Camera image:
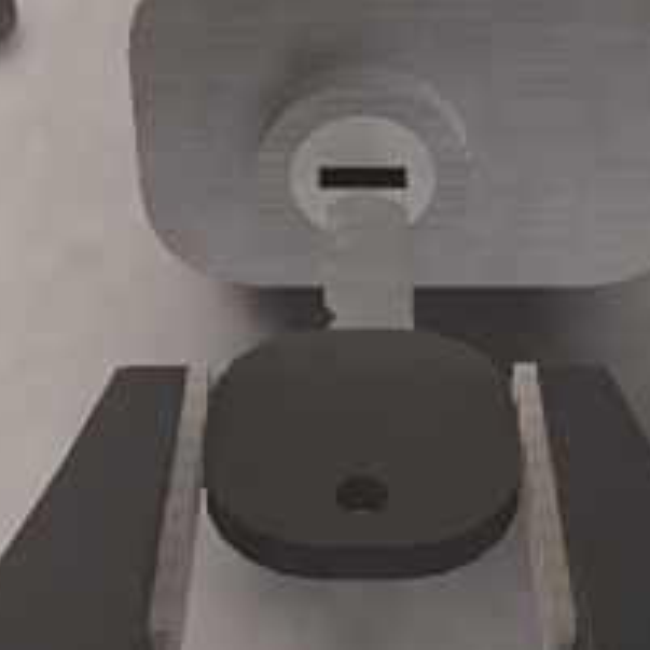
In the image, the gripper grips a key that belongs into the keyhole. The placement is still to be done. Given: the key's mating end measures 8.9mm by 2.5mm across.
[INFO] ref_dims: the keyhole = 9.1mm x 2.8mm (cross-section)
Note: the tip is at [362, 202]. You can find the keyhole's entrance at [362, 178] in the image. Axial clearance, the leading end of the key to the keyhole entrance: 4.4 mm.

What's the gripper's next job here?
It's lined up and straight, so push it straight in.
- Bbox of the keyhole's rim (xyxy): [318, 166, 407, 189]
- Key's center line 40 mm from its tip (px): [362, 492]
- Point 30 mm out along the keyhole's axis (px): [362, 369]
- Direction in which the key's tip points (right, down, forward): [0.00, -0.51, 0.86]
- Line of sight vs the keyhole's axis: 33°
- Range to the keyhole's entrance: 14.9 cm
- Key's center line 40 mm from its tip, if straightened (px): [362, 492]
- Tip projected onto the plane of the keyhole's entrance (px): [362, 178]
